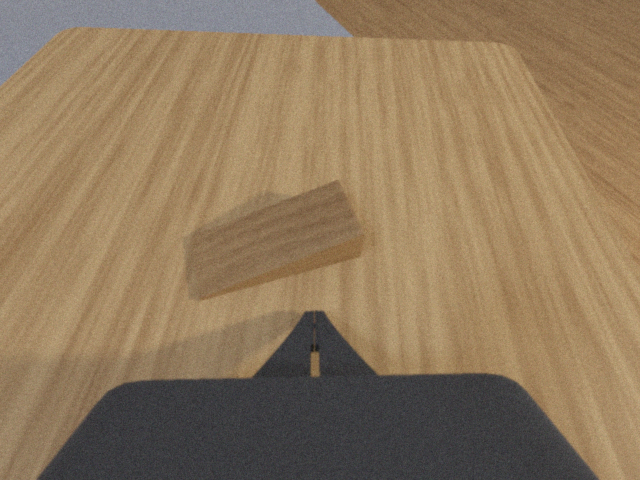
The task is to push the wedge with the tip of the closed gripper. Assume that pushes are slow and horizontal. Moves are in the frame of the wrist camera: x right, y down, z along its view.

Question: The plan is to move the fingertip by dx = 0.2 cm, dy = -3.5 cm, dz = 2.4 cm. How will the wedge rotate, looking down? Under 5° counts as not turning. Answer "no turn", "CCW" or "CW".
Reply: CCW

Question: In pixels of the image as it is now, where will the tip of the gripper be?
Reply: (319, 241)

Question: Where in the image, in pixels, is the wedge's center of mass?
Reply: (293, 235)

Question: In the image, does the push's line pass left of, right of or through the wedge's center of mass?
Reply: Right of it
